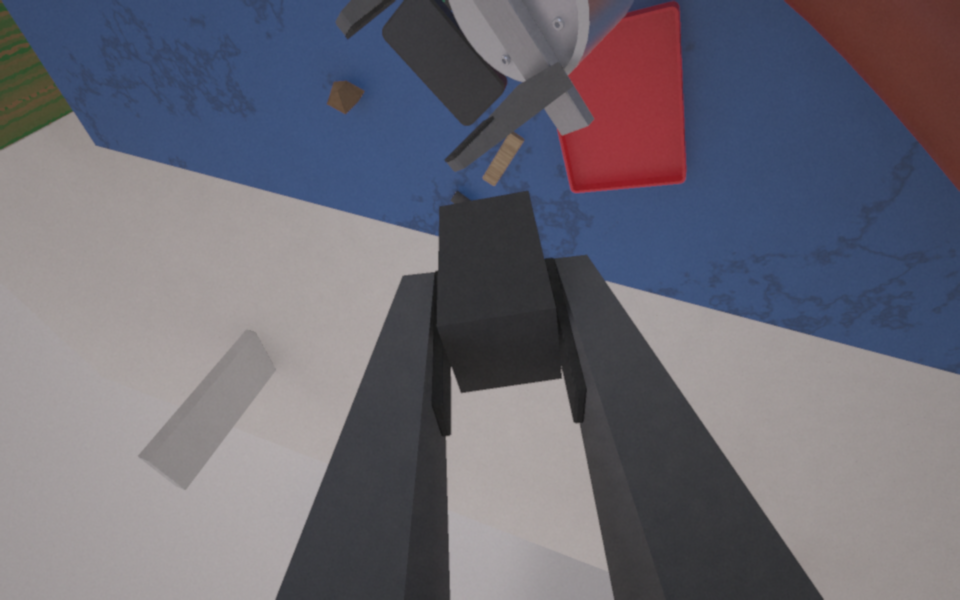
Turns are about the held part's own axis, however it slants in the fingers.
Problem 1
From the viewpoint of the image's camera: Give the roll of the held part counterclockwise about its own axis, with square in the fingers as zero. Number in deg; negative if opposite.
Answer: 4.0

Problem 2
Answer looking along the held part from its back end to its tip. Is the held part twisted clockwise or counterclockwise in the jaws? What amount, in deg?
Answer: 4.0° counterclockwise
